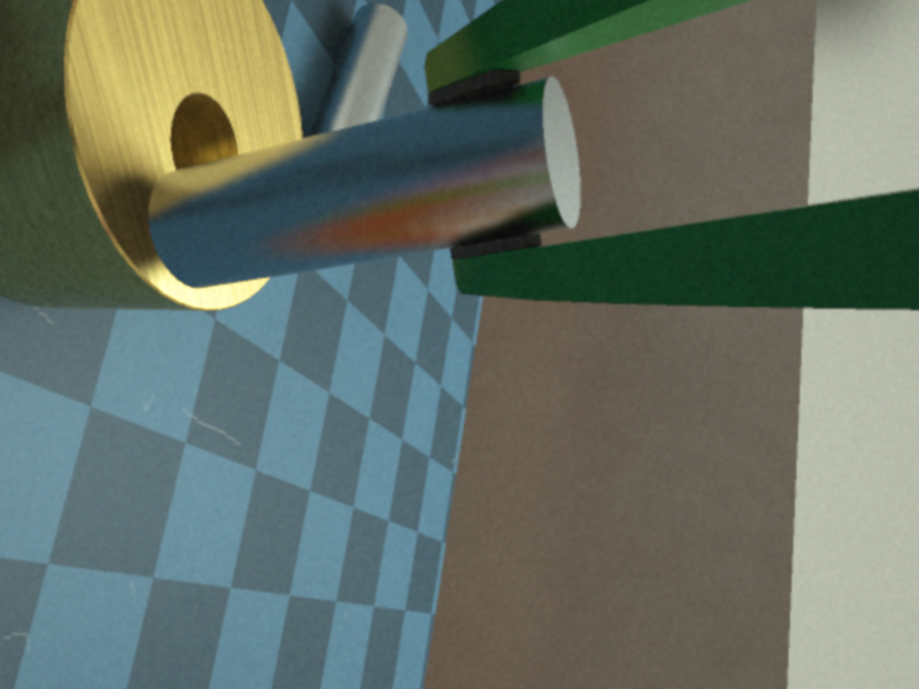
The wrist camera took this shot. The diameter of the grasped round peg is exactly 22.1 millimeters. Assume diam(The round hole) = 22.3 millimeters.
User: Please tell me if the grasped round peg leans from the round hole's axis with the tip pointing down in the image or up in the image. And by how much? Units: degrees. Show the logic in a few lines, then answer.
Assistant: Tip at [190, 230]
50 mm back along its center line: [435, 179]
If it were straight, that would be at [439, 221]
The difference has a component of 41.8 px up in the image
At about 6.37 px/mm, that's 41.8 / 6.37 = 6.6 mm
Its tail end leans asin(6.6 / 50) = 8° that way, so its tip points down in the image
So: Down, 8 degrees
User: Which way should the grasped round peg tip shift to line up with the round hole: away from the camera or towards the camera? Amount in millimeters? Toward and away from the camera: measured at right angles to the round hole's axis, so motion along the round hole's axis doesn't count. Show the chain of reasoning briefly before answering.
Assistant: Tip at [190, 230], round hole at [206, 150]
Gap along the axis ≈ 6.6 mm
Pushed straight in, it lands at [162, 231]
Its miss has a component of 53.3 px towards the camera
Scale that way ≈ 3.22 px/mm
Offset = 53.3 / 3.22 = 16.6 mm
So: Away, 16.6 mm
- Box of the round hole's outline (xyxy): [170, 92, 238, 205]
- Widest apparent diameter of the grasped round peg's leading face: 121 px
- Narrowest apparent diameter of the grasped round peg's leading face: 74 px
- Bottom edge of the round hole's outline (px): [212, 206]
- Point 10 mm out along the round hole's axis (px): [247, 146]
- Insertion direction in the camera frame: [-0.91, -0.05, 0.41]
